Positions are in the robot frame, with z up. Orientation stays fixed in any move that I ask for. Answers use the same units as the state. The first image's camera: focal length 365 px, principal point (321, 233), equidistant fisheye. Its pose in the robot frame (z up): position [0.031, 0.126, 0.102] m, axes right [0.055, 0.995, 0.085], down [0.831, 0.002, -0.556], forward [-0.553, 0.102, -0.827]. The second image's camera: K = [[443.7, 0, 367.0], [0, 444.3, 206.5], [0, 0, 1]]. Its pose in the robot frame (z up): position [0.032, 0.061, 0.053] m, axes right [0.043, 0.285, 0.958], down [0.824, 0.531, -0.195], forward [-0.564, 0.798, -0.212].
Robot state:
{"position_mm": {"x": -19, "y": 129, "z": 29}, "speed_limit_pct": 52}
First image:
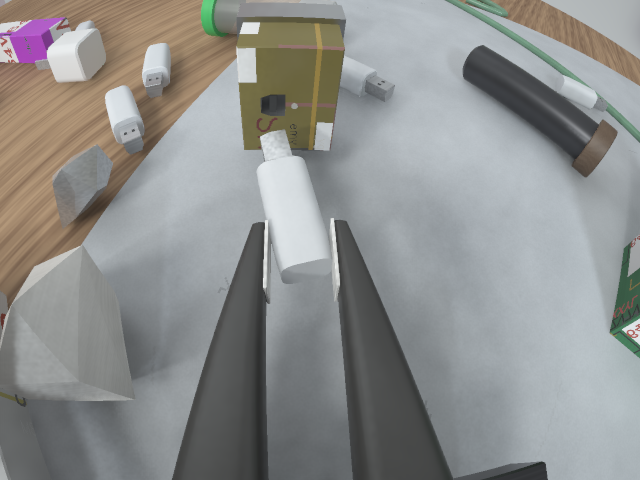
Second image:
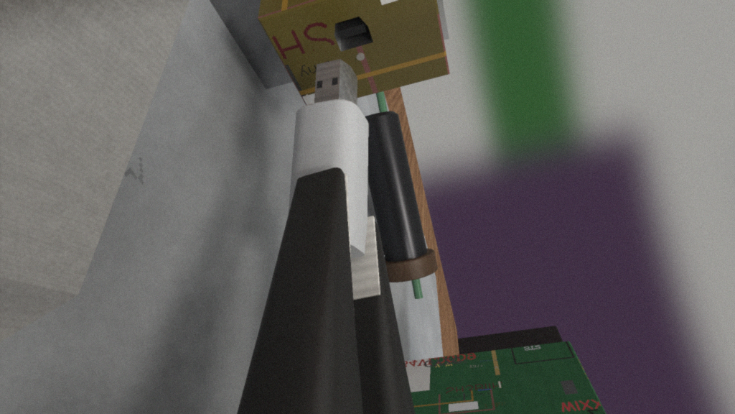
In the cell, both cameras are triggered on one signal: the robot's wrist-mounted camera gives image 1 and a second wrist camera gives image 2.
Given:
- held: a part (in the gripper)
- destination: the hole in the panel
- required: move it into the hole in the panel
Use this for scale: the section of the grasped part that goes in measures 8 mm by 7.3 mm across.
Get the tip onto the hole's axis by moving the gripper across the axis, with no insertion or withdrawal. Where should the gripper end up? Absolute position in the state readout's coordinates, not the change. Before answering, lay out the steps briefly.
Now at {"x": -19, "y": 129, "z": 29}
Move by {"x": 0, "y": 0, "z": 4}
x: -19 + 0 = -19
y: 129 + 0 = 129
z: 29 + 4 = 33
=> {"x": -19, "y": 129, "z": 33}
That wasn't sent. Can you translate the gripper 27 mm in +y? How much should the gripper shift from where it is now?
{"x": 0, "y": 27, "z": 0}
